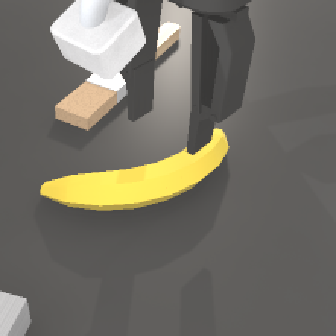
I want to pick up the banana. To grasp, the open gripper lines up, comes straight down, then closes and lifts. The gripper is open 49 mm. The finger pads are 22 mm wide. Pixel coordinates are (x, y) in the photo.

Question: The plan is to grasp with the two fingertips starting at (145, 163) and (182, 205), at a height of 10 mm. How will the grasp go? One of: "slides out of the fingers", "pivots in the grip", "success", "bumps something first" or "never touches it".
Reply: success
